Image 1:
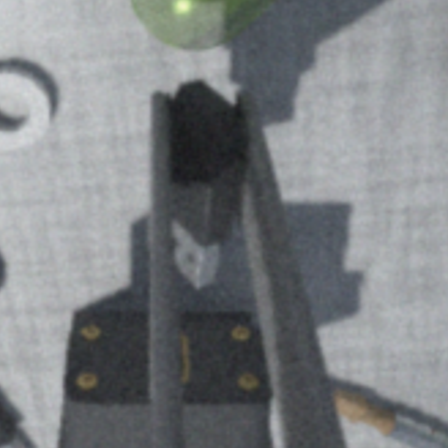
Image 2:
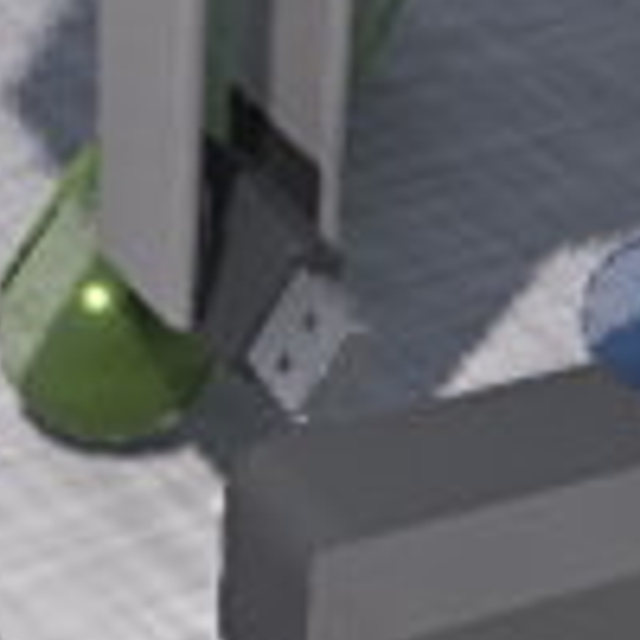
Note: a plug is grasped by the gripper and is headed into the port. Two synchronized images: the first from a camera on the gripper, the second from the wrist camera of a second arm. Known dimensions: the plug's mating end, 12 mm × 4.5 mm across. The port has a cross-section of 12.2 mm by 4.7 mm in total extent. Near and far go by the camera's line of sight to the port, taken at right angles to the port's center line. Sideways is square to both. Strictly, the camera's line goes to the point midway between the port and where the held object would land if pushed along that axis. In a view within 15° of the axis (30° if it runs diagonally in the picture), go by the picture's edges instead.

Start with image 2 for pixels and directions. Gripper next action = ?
Swing the plug's tail end 3° left, pivoting on its tip. Turn it 29° clockwise, as seen from its tail end. Shift the plug 2 mm left and 2 mm closer to the camera. Then push it straight in.
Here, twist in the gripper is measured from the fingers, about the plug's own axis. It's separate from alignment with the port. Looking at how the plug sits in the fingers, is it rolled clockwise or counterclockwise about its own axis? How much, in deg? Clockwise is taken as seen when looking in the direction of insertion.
29° counterclockwise
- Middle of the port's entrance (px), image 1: [173, 357]
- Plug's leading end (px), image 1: [190, 268]
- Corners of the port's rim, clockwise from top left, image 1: [162, 338], [182, 338], [185, 378], [163, 378]
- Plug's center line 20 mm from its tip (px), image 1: [197, 190]
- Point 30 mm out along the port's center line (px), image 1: [176, 248]
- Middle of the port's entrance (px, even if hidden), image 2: [432, 509]
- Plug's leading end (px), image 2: [337, 377]
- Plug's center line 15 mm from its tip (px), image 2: [274, 303]
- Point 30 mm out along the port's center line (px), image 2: [288, 361]
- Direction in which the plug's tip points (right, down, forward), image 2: [0.49, 0.63, -0.60]
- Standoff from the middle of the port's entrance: 25 mm
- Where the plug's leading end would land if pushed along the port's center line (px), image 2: [458, 501]
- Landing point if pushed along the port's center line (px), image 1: [186, 358]
